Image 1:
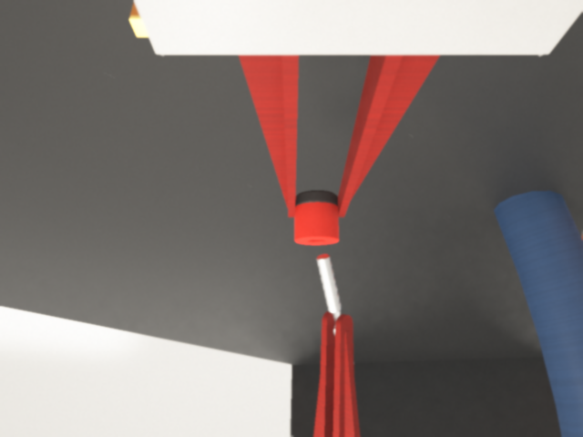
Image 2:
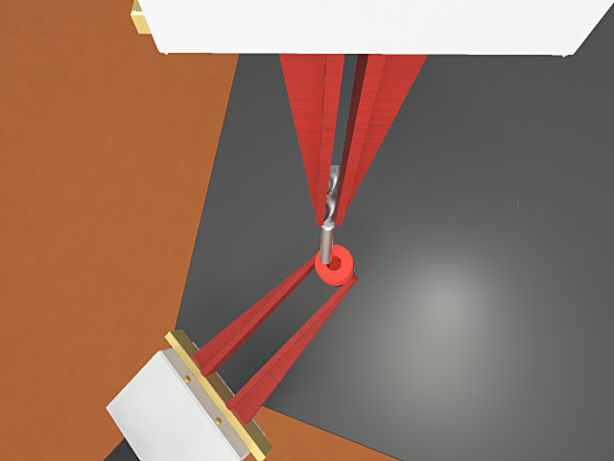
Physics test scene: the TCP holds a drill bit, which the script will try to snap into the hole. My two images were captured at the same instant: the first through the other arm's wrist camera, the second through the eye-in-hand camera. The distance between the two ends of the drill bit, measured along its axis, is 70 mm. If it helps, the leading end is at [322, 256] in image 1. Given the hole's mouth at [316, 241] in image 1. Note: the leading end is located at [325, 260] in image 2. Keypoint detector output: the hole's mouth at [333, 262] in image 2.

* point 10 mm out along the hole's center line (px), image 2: [332, 259]
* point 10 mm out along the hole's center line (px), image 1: [317, 260]
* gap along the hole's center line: 8.3 mm

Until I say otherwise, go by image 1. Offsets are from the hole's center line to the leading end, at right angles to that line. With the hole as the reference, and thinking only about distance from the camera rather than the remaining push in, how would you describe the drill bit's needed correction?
Further from the camera

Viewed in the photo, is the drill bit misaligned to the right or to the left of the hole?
Right

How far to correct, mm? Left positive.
3.0 mm

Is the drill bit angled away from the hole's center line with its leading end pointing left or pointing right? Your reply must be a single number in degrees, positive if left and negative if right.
11

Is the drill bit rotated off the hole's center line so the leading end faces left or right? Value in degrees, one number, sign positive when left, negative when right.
11
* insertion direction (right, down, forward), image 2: [0.15, 0.26, 0.95]

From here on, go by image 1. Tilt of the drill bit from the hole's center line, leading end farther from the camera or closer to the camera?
closer

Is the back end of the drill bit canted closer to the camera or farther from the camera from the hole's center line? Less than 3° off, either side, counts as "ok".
farther
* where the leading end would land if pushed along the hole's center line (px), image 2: [327, 262]
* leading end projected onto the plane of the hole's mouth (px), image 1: [322, 240]
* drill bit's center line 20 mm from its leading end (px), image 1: [330, 290]
